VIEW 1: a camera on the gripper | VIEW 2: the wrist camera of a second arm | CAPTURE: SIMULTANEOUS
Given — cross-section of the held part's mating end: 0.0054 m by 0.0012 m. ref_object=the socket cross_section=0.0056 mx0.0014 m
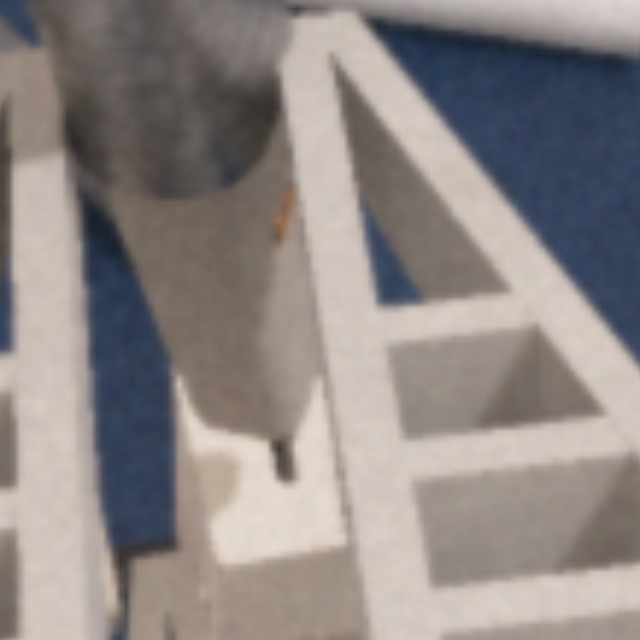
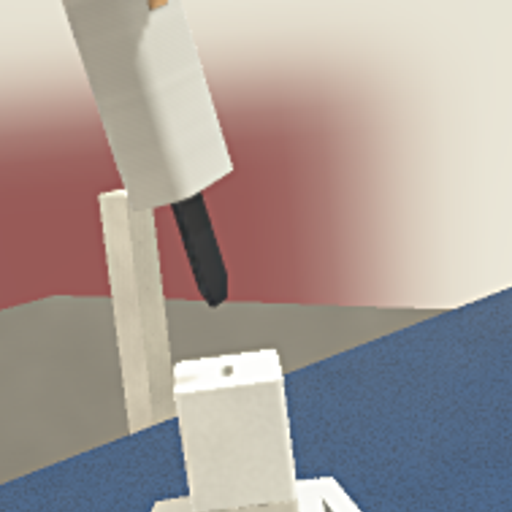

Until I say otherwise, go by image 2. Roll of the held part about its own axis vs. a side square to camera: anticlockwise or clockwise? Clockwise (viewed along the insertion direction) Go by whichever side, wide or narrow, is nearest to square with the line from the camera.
clockwise
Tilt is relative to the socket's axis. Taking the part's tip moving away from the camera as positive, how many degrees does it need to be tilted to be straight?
-3°
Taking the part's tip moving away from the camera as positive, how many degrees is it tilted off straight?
3°
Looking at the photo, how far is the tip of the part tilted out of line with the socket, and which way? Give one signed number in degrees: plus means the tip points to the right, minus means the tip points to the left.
10°
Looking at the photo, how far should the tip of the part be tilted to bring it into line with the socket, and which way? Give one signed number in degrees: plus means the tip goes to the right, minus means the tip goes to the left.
-10°
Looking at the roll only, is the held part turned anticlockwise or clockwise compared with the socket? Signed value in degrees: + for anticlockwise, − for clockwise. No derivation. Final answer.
-28
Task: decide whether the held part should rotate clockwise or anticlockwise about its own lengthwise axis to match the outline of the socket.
anticlockwise
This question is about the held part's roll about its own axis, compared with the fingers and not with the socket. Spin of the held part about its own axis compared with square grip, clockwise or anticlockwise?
clockwise
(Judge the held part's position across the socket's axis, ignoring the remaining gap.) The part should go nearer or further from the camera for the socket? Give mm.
Further, 2.5 mm.
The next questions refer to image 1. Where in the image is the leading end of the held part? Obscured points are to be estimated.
(295, 421)
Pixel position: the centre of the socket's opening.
(280, 446)
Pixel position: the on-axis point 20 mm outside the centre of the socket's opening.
(285, 284)
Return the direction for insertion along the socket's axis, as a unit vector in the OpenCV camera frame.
[0.01, 0.50, 0.87]
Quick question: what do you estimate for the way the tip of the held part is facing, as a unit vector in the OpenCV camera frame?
[0.16, 0.42, 0.89]
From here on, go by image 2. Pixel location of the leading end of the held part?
(219, 302)
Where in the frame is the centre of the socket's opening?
(226, 370)
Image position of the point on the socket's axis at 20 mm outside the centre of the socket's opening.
(199, 176)
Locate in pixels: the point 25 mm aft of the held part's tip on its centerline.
(140, 55)
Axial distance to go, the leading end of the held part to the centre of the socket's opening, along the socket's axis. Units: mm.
7.6 mm
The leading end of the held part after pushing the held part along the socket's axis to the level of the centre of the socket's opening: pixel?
(229, 375)
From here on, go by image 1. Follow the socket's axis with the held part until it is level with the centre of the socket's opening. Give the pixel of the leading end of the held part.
(292, 479)
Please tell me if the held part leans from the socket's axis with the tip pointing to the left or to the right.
right
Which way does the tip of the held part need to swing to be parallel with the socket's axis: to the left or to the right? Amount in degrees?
left, 9 degrees
